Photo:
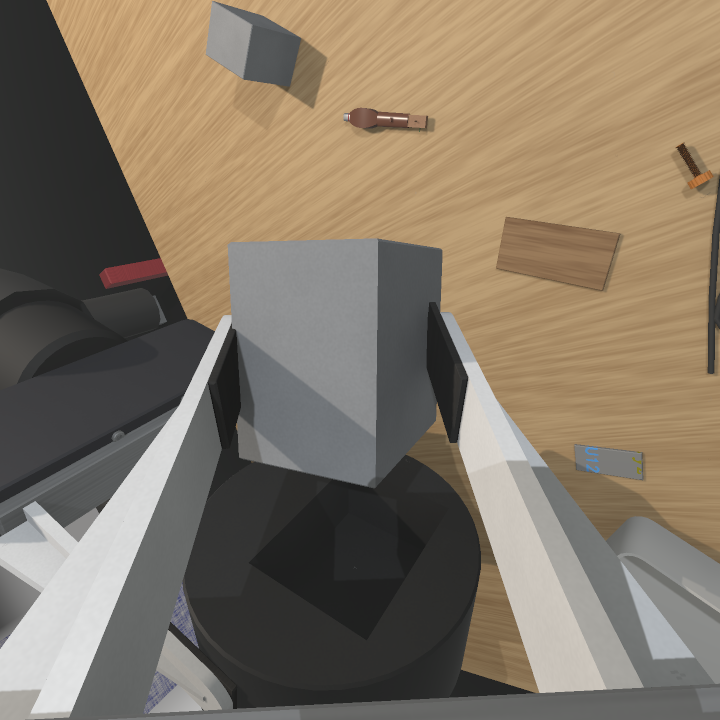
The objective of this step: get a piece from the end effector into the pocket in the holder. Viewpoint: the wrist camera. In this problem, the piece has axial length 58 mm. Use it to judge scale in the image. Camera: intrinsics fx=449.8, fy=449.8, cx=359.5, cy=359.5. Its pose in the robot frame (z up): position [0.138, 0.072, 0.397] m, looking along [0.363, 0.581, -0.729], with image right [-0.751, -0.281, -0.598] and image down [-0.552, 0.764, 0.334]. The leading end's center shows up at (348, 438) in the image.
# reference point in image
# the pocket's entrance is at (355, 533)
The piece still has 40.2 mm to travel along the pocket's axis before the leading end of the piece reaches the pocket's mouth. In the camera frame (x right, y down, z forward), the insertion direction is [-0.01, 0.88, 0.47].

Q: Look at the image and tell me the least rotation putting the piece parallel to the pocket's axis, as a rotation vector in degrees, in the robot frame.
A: [-12, -4, -10]
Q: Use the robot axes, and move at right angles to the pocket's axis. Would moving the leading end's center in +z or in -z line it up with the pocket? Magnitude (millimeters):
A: 0 mm
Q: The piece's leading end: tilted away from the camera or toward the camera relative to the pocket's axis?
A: Toward
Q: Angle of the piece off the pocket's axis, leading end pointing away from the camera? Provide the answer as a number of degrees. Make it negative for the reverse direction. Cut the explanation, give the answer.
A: -16
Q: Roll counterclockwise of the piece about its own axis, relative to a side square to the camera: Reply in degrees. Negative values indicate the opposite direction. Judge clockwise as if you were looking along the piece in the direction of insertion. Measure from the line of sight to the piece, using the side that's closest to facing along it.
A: -26
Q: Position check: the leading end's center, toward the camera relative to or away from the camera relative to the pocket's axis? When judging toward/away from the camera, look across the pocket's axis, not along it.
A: Away
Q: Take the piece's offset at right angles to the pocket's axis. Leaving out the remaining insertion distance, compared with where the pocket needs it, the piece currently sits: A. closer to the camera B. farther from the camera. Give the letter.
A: B
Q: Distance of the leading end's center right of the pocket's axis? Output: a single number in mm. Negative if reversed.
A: -2
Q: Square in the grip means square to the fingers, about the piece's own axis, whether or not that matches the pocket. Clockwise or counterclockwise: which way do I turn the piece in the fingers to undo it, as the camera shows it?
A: counterclockwise
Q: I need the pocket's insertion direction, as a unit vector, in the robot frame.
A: [-0.31, 0.95, -0.04]
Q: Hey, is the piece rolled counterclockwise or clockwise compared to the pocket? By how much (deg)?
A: Counterclockwise, 8°
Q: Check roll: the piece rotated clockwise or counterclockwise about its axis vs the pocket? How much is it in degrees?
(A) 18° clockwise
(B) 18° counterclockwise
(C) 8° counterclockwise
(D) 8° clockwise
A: C
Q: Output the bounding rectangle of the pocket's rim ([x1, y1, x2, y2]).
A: [248, 463, 449, 640]
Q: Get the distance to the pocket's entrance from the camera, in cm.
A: 16.8 cm
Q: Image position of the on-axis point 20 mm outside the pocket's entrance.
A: (355, 490)
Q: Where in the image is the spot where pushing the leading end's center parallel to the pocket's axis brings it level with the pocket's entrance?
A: (348, 530)
